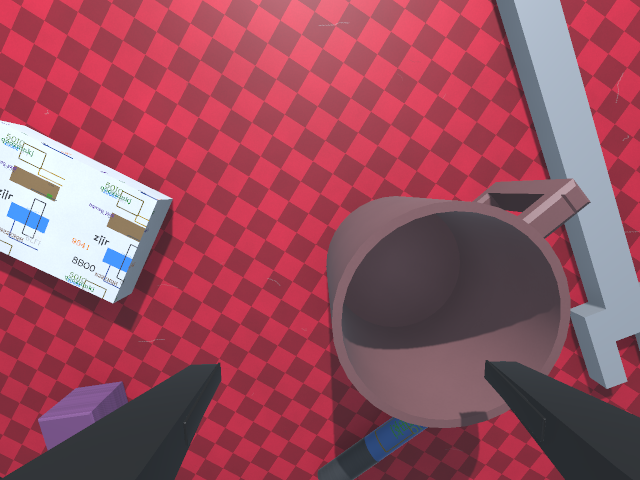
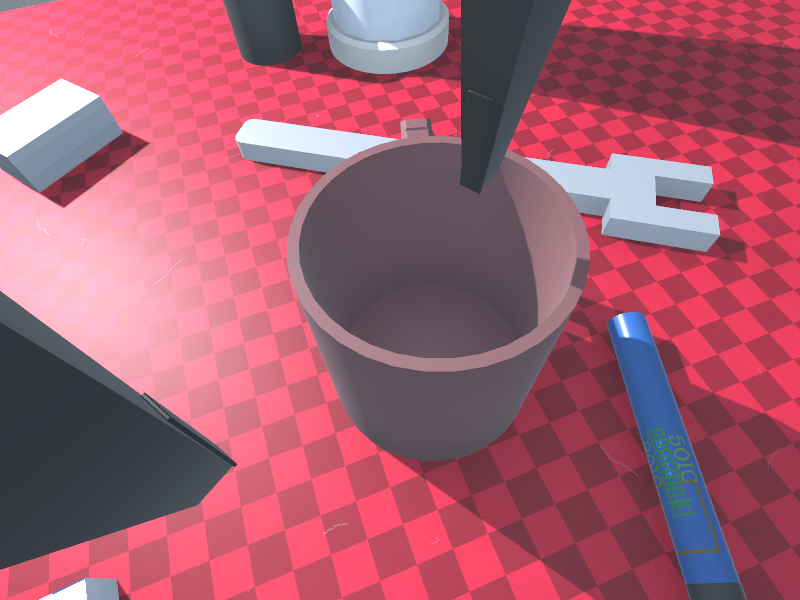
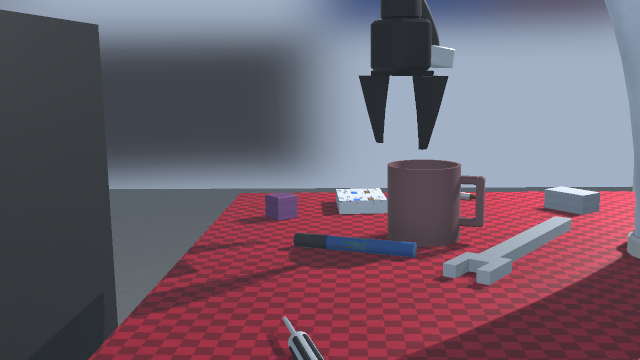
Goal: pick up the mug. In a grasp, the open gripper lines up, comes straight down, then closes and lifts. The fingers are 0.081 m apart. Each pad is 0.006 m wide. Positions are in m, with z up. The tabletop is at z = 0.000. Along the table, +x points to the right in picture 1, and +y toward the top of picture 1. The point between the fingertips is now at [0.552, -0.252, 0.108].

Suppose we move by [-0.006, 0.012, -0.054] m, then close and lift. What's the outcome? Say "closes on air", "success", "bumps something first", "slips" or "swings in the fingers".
success
